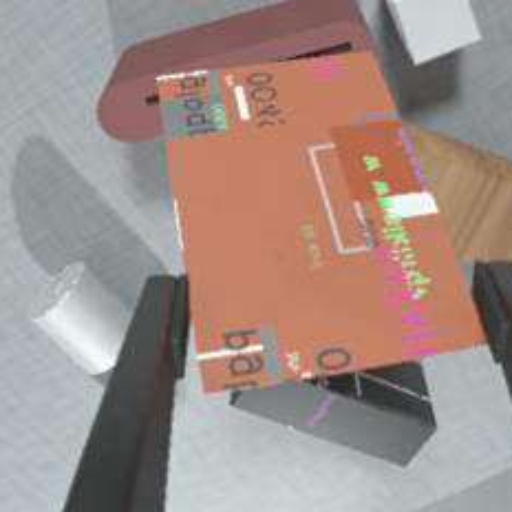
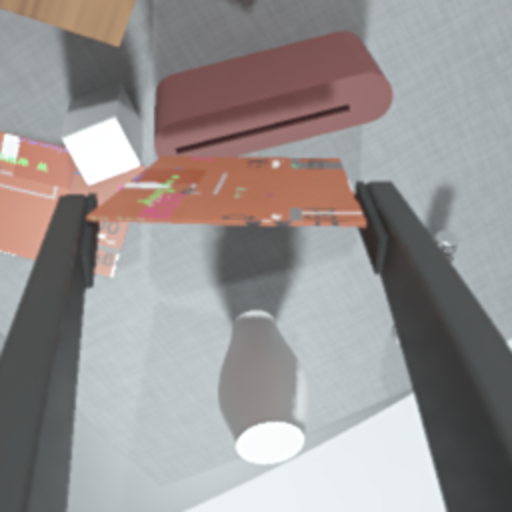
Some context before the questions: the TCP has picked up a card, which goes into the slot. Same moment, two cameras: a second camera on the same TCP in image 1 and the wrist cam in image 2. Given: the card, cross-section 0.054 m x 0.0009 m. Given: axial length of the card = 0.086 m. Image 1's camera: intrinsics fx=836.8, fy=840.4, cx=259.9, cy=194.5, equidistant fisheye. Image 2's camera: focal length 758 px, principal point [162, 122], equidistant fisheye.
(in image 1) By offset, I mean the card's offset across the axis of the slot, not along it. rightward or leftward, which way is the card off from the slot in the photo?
rightward
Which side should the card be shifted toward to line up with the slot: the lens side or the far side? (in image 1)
the far side
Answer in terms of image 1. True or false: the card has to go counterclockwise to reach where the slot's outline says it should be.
True.
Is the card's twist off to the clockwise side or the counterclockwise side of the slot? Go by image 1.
clockwise
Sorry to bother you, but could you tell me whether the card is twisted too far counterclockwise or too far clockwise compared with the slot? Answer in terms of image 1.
Clockwise
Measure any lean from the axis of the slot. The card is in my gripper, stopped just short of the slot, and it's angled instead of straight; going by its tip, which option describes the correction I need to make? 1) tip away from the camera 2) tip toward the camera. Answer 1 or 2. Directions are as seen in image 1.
1
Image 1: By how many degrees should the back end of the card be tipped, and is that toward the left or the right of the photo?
10°, toward the left.
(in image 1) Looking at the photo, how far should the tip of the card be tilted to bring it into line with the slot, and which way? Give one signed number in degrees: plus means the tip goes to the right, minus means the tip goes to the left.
10°
